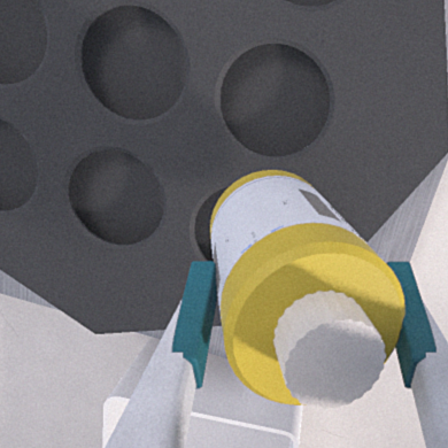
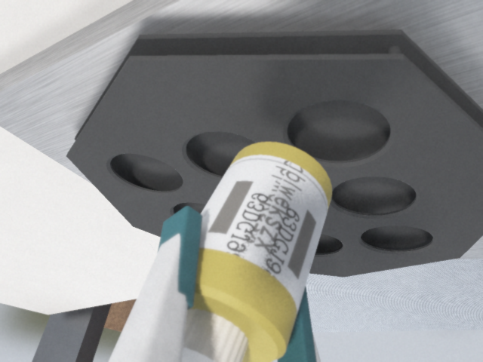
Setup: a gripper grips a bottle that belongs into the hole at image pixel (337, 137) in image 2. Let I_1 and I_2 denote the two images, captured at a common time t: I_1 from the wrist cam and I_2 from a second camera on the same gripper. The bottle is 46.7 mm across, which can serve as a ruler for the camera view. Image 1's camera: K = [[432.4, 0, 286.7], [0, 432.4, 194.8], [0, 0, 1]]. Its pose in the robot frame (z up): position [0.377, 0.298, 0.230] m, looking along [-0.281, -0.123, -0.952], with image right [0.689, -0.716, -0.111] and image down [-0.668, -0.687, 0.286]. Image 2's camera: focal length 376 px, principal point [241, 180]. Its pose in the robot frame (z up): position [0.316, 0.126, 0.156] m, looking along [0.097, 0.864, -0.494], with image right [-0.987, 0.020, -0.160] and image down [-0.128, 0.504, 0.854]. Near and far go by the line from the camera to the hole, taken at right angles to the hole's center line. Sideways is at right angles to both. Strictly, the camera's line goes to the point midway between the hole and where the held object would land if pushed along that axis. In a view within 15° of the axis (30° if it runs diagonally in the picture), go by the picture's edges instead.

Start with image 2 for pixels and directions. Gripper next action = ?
Swing the bottle's back end 11° right and 15° away from the camera, pivoting on its leading end. Move the bottle 24.0 mm right and 3.0 mm away from the camera. Then slide it straight in.
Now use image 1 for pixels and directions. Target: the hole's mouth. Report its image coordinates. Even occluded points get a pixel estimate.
[242, 235]
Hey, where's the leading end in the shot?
[268, 225]
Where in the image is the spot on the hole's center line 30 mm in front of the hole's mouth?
[227, 262]
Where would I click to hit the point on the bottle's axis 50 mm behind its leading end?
[298, 286]
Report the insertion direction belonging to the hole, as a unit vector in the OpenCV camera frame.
[0.11, -0.29, 0.95]
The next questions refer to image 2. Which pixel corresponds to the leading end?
[281, 181]
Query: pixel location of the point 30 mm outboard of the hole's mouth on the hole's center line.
[334, 191]
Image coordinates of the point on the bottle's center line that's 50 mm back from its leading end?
[240, 271]
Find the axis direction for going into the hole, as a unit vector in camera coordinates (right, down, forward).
[0.16, -0.85, 0.49]
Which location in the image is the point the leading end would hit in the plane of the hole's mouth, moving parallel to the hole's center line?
[287, 130]
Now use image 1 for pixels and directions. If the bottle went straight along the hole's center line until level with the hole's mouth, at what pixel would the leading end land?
[278, 203]
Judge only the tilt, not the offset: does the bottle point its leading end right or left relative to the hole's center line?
Left
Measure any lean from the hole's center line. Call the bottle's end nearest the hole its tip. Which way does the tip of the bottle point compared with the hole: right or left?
Left
